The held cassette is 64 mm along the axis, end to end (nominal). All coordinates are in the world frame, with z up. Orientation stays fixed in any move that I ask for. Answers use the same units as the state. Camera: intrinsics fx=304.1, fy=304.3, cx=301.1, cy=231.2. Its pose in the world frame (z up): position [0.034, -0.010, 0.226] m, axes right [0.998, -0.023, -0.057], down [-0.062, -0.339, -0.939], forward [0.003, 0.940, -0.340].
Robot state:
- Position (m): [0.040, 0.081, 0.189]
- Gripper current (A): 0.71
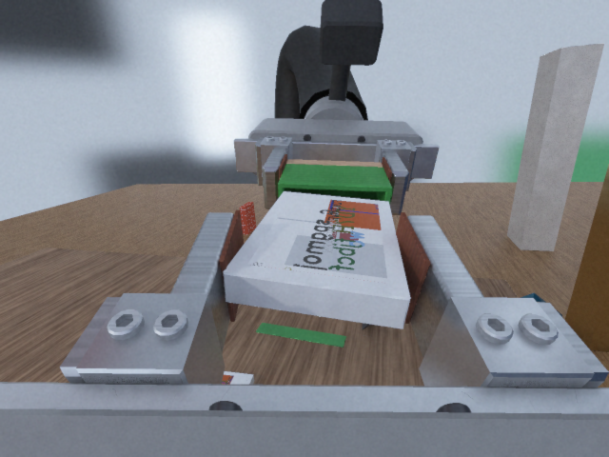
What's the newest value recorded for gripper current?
0.71 A
